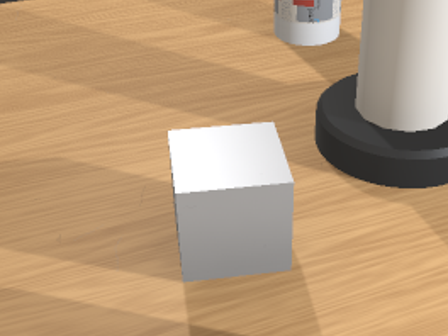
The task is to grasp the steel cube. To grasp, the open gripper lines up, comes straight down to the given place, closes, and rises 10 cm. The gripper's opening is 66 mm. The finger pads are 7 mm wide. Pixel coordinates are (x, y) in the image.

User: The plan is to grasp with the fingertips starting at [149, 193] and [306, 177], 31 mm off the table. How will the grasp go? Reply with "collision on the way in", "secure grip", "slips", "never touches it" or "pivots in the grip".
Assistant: secure grip
